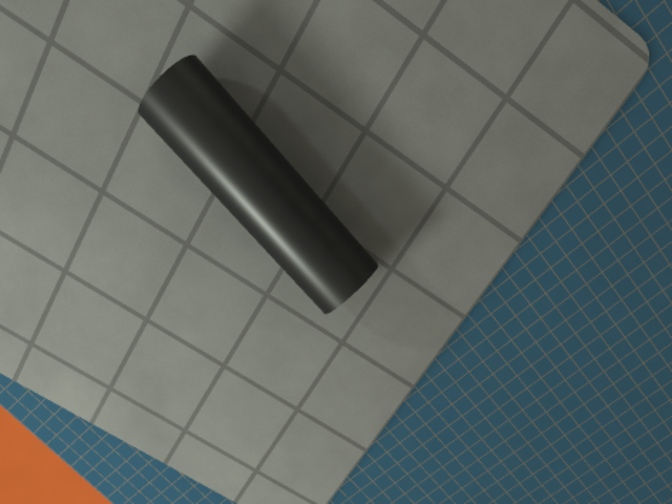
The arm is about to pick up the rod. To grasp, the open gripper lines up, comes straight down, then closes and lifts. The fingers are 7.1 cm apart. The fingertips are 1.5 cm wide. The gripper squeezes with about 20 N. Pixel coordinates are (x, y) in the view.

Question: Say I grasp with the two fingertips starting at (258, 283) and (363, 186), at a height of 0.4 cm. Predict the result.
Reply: It's held firmly, and lifts cleanly.
